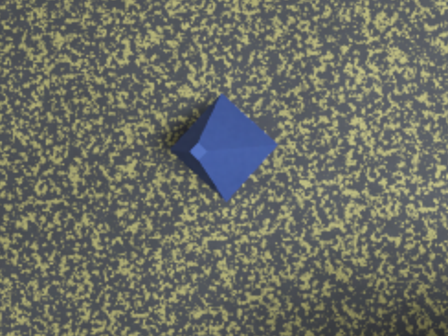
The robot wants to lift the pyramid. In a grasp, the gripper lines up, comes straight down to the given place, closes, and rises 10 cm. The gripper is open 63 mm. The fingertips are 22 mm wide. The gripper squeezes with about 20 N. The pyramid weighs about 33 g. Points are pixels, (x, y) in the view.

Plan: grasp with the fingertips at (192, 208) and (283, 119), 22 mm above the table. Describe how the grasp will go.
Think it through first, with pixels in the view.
Way in: clear.
The fingers overlap it by 37 mm from their tips.
Width at the pads: 27 mm
Once gripped, the pads press on it about 15° from head-on.
Weight: about 33 g
Center of mass: (217, 148), 8 mm horizontally from the middle of where it's gripped
The pads can hold that.
Answer: It's held firmly, and lifts cleanly.
